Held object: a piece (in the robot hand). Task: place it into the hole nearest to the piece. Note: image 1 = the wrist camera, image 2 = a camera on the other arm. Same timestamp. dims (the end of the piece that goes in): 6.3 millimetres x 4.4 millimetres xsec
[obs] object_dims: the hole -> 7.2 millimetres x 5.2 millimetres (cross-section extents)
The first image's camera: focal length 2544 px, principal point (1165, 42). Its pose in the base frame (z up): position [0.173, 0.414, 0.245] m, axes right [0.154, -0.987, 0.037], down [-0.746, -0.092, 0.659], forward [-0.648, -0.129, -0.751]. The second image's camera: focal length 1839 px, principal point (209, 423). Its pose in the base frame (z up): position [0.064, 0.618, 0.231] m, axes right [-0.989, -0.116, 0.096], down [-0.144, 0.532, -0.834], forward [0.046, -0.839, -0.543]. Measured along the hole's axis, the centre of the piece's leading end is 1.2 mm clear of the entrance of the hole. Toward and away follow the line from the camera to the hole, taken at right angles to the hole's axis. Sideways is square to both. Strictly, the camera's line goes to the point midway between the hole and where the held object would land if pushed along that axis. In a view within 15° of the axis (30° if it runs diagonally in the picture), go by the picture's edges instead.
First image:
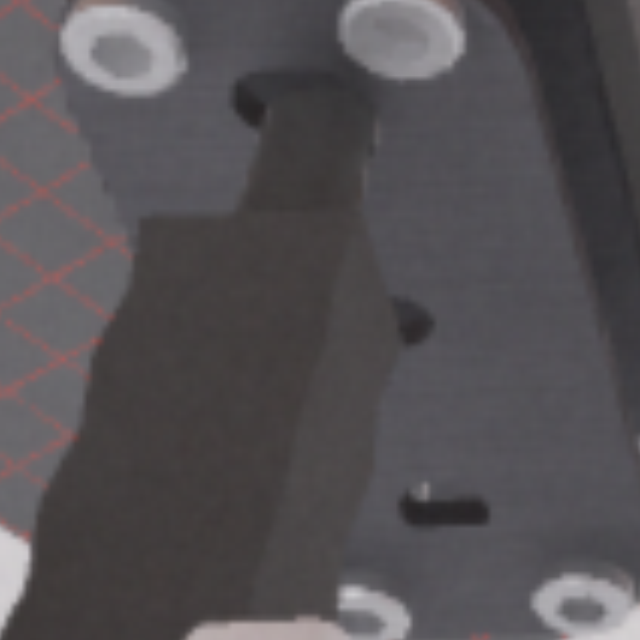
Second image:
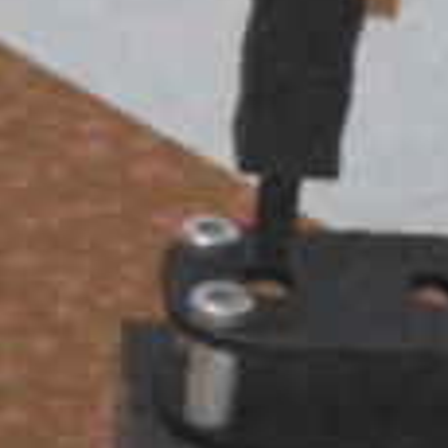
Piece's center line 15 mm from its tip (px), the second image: (286, 134)
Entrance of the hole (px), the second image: (269, 279)
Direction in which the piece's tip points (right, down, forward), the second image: [-0.11, 0.84, 0.54]
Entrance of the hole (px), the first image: (296, 103)

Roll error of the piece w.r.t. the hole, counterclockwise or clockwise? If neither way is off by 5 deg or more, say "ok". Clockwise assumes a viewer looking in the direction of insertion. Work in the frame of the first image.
ok

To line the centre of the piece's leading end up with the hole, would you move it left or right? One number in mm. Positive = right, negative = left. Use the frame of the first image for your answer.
-1.7

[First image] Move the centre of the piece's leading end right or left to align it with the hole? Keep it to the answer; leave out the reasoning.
Left
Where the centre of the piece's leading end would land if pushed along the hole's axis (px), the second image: (267, 271)
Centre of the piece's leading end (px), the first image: (324, 115)
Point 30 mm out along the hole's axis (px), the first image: (157, 529)
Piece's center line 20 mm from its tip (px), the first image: (244, 389)

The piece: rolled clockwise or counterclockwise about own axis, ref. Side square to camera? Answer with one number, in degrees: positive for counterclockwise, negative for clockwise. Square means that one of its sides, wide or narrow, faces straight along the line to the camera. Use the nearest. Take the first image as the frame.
+24
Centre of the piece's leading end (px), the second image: (268, 262)
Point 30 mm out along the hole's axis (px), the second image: (303, 12)
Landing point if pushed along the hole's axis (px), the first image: (328, 102)

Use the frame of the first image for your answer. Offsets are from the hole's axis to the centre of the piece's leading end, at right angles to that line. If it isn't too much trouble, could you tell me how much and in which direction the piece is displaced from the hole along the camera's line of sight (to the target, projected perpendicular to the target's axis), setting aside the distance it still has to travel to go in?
0.8 mm toward the camera

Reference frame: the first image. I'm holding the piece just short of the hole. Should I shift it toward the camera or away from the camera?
I should shift it away from the camera.
